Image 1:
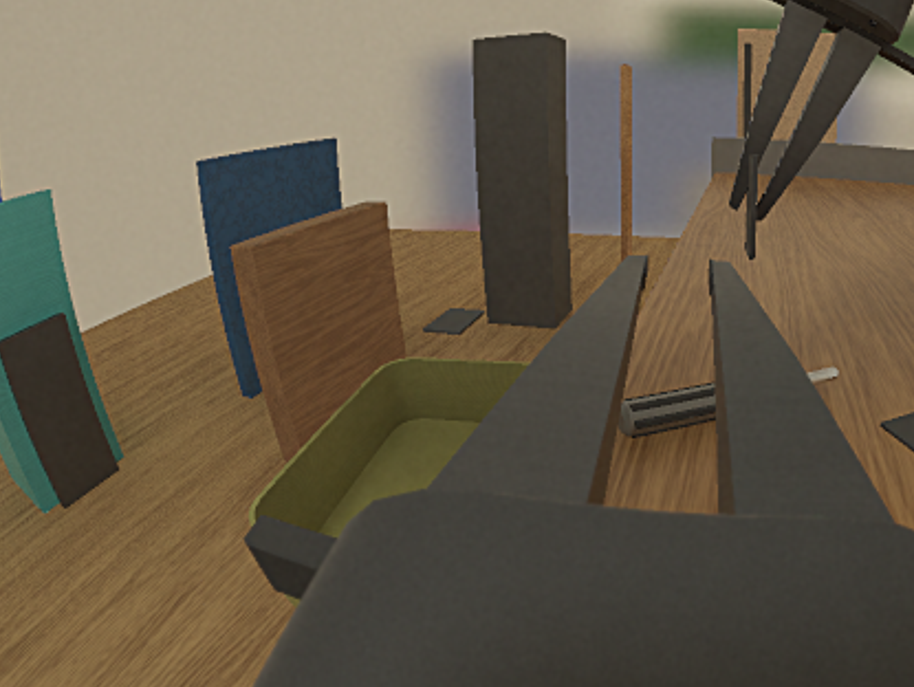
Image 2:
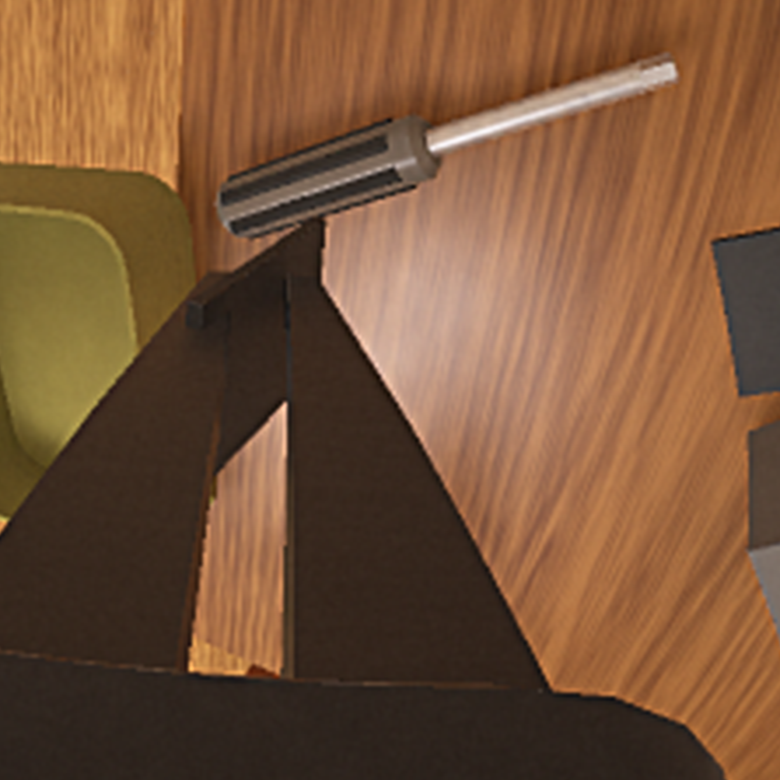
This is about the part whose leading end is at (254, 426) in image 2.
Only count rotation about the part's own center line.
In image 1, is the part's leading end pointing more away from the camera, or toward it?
toward

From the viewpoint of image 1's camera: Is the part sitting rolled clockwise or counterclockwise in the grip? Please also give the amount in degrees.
counterclockwise, 23.8 degrees

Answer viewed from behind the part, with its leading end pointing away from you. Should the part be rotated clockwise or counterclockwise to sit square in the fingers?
counterclockwise

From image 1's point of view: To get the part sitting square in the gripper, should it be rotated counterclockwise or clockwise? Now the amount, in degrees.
clockwise, 23.8 degrees
